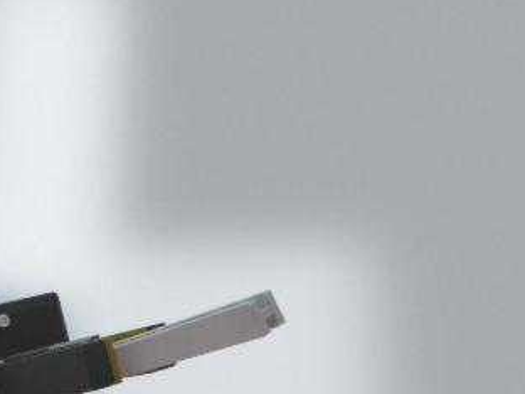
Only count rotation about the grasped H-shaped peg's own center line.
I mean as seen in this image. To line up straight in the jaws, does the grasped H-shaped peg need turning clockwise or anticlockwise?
clockwise
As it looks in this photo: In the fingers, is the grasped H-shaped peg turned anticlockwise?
yes
